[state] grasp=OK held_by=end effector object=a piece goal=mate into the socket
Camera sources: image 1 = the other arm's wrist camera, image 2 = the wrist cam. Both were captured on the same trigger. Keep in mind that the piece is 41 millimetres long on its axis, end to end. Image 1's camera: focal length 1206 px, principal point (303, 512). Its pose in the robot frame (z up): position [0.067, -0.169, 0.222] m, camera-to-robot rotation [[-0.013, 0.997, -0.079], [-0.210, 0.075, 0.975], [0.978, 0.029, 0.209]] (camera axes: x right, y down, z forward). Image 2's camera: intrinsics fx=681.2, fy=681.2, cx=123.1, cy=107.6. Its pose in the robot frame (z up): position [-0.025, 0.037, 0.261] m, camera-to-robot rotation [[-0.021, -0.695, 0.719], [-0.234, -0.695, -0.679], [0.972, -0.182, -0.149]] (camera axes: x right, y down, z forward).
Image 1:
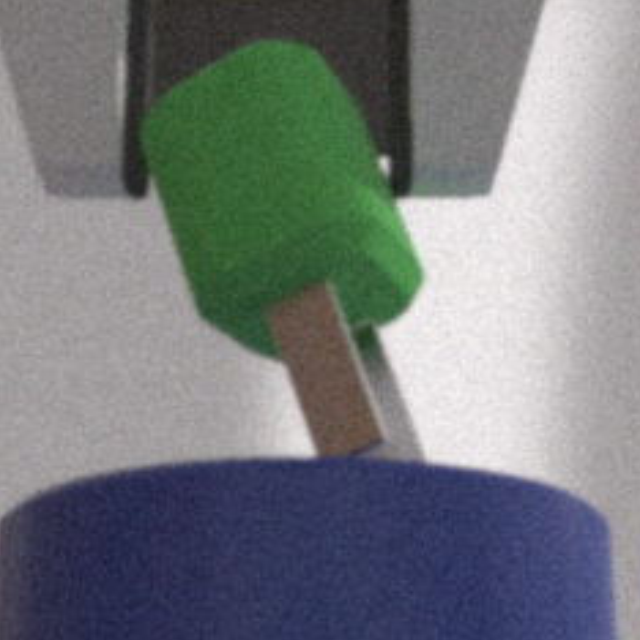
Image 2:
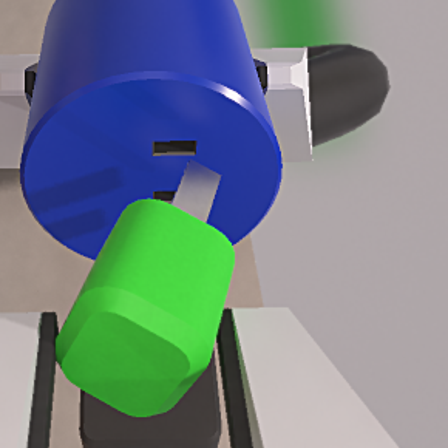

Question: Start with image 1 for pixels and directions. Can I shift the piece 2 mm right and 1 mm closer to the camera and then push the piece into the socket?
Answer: No. That move goes the wrong way. Swing the piece's rear end 18° right and 4° closer to the camera, pivoting on its tip. Roll it 23° counterclockwise, as seen from its rear end. Move the piece 2 mm left and 1 mm closer to the camera. Then guide it straight in.
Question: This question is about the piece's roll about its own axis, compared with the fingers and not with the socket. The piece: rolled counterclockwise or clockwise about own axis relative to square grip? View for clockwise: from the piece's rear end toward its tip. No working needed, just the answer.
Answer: Clockwise
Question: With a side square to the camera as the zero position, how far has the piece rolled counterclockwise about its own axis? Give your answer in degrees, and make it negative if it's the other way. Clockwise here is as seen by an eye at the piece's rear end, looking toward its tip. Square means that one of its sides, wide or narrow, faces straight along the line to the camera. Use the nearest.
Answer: -14
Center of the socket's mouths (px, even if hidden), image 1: (353, 538)
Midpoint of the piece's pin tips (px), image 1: (380, 470)
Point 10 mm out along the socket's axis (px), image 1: (352, 431)
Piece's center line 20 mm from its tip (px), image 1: (312, 286)
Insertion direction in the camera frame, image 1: [0.00, 0.97, -0.22]
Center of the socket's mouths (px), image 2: (173, 173)
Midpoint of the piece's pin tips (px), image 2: (189, 191)
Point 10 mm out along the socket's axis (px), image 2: (177, 209)
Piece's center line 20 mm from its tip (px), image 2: (161, 265)
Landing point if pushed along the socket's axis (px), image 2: (187, 168)
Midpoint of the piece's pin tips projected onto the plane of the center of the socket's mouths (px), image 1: (381, 541)
